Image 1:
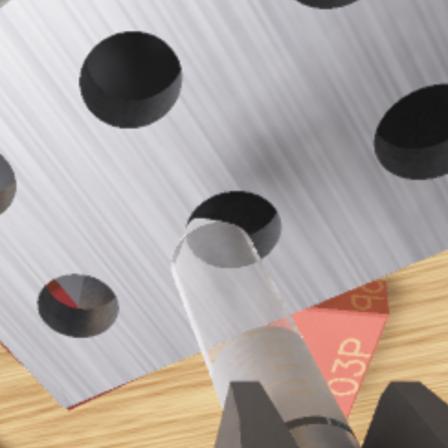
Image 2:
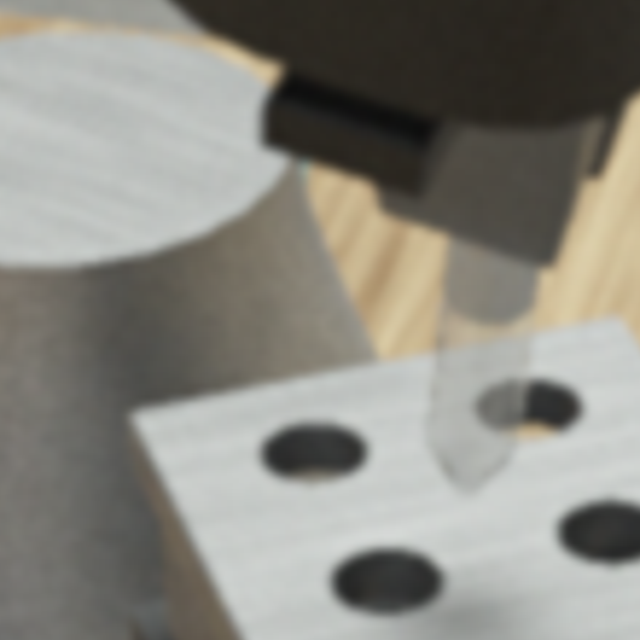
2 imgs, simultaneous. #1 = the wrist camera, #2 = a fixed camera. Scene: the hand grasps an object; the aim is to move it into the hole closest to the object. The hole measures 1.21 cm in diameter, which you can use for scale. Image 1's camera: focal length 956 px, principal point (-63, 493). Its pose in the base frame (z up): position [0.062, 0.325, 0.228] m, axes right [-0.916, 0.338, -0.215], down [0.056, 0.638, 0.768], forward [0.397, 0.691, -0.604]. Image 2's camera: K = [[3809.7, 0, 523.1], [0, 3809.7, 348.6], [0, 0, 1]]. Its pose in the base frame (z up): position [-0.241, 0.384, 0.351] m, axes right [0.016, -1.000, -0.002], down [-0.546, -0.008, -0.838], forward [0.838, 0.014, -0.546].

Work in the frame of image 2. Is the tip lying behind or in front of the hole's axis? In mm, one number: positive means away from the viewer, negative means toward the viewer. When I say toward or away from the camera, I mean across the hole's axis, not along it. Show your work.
Image 2: tip at (465, 489), hole at (386, 581)
Image 1: tip at (197, 227), hole at (232, 231)
Let g be the gap along the axis, d the offset away from image 2's camera, and s the offset to the right in image 2
s ≈ 8.3 mm
In image 2 it looks 9.1 mm out along the axis: 0.8 g + 0.6 d - 0.01 s = 9.1
In image 1 it looks -4.2 mm across the axis (right is positive): -0.98 d - 0.2 s = -4.2
Solving: g = 9.5 mm, d = 2.6 mm
So: 2.6
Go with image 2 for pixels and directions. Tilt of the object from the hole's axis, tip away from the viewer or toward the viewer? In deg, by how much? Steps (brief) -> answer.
If it were straight, the object would be seen about 55° from end-on
It's seen about 40° from end-on
Its back end leans 55 - 40 = 15° toward the viewer, so its tip points away from the viewer
So: 15 degrees away
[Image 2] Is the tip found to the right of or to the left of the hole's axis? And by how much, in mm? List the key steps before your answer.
Tip at (465, 489), hole at (386, 581)
Gap along the axis ≈ 9.6 mm
Pushed straight in, it lands at (466, 565)
Its miss has a component of 79.9 px to the right
Scale that way ≈ 9.67 px/mm
Offset = 79.9 / 9.67 = 8.3 mm
So: 8.3 mm right
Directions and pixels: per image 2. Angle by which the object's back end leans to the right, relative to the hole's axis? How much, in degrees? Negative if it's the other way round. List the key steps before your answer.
Tip at (465, 489)
30 mm back along its center line: (490, 292)
If it were straight, that would be at (462, 239)
The difference has a component of 25.4 px to the right
At about 10.28 px/mm, that's 25.4 / 10.28 = 2.5 mm
Its back end leans asin(2.5 / 30) = 5° that way, so its tip points to the left
So: 5
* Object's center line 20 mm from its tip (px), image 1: (235, 312)
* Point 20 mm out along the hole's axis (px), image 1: (228, 331)
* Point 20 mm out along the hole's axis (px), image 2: (382, 420)
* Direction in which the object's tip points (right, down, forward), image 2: [-0.09, 0.66, 0.74]
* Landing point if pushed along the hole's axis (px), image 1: (201, 181)
